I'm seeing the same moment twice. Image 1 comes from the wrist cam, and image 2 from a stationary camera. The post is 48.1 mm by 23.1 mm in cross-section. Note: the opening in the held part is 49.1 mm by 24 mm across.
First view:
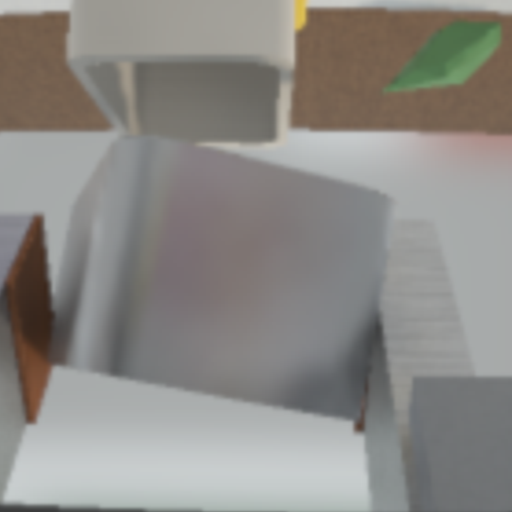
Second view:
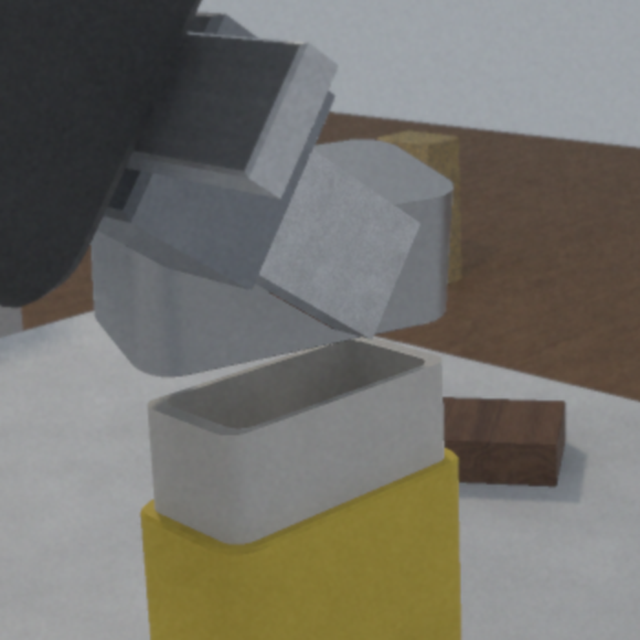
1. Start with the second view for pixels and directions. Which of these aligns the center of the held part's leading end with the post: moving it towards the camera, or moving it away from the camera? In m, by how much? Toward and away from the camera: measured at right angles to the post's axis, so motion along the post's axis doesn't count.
0.000 m
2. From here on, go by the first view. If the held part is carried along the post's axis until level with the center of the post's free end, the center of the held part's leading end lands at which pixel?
(211, 103)
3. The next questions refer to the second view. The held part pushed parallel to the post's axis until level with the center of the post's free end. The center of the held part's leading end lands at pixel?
(276, 382)
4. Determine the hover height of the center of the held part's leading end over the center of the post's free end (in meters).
0.012 m
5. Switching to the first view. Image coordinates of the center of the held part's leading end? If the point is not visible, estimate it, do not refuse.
(209, 204)
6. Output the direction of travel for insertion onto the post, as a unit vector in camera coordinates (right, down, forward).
[0.02, -1.00, 0.04]
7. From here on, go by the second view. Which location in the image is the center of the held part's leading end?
(272, 311)
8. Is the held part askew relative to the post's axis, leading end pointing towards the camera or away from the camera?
away
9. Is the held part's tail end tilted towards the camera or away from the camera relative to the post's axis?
towards
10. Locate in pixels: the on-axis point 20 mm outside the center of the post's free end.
(293, 263)
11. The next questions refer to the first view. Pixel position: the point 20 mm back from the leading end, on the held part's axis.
(176, 372)
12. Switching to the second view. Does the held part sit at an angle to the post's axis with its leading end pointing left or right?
left
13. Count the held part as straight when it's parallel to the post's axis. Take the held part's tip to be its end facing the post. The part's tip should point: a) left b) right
b
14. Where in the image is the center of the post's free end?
(299, 380)
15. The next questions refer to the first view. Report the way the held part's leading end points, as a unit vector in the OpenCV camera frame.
[0.18, -0.98, 0.11]
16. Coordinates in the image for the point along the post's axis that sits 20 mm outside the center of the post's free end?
(190, 272)
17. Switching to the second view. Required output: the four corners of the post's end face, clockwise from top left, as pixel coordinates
(138, 404), (356, 332), (450, 359), (230, 439)
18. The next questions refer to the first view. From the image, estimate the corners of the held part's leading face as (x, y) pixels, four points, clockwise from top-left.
(121, 124), (417, 198), (262, 252), (69, 209)
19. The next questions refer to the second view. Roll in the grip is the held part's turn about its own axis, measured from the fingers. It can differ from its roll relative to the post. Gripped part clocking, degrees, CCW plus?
-16°
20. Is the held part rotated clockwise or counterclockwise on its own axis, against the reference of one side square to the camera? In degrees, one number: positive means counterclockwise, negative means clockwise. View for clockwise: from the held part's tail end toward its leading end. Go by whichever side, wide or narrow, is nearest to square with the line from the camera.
25
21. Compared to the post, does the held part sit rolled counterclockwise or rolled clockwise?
clockwise
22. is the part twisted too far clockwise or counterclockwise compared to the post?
clockwise
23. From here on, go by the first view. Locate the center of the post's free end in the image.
(194, 109)
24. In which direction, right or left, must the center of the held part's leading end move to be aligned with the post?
left
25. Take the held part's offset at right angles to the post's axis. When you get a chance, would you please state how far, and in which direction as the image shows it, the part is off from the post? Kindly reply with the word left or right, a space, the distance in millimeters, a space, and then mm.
right 2 mm
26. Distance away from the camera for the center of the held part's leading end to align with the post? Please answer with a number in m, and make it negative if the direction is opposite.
0.003
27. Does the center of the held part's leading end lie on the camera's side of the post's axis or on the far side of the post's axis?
camera's side
